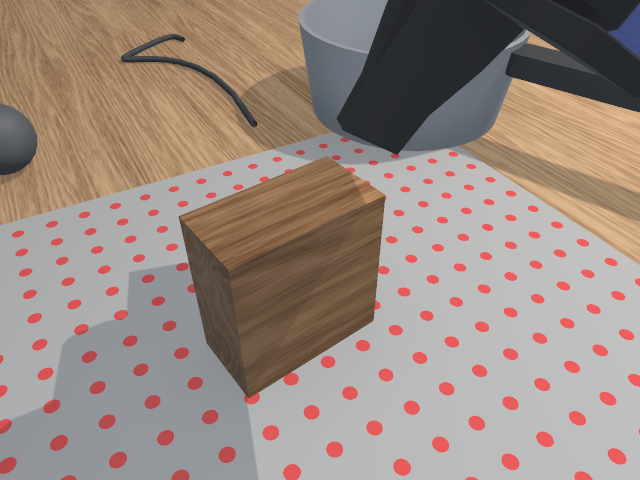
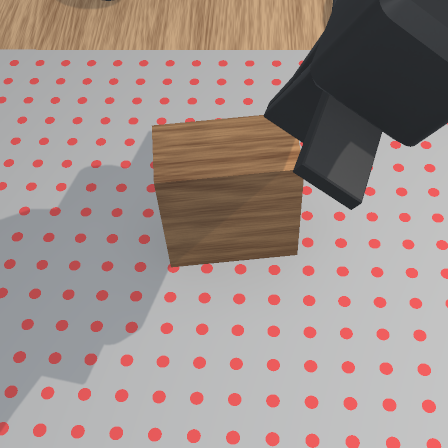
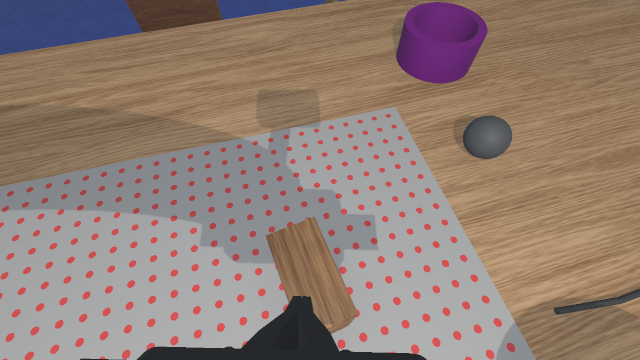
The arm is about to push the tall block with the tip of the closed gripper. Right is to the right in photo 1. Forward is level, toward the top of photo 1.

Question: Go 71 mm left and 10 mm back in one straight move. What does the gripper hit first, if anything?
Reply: Nothing
